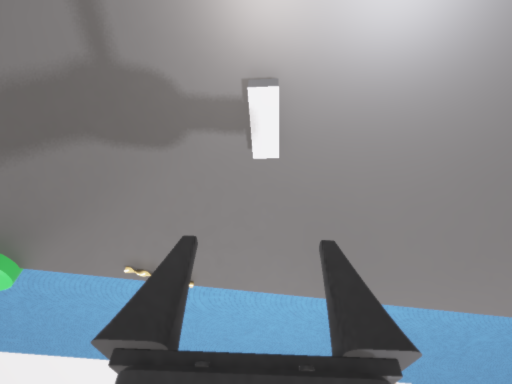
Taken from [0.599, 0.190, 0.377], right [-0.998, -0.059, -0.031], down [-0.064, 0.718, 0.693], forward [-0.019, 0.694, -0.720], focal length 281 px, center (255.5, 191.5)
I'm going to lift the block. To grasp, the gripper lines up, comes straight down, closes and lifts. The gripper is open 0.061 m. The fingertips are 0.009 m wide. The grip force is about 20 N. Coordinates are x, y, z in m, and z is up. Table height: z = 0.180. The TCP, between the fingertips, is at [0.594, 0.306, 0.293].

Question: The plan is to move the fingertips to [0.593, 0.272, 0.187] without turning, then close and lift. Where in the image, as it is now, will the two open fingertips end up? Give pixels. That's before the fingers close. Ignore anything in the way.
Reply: [223, 85] and [311, 87]

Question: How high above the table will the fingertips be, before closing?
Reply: 0.007 m

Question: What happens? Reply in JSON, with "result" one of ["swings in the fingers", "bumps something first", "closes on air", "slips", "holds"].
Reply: {"result": "holds"}

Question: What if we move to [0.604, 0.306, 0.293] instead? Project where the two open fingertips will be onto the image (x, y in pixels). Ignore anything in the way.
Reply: [177, 238] and [299, 242]

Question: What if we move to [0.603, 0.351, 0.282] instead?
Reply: [192, 268] and [288, 271]

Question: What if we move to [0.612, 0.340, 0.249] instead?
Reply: [187, 215] and [275, 218]

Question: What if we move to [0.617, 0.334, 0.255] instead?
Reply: [176, 215] and [267, 218]

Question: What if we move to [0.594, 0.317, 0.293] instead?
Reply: [199, 253] and [314, 256]

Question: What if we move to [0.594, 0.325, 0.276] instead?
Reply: [205, 236] and [308, 239]

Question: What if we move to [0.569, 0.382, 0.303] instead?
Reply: [241, 324] and [334, 327]

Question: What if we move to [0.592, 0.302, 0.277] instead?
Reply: [205, 212] and [320, 215]
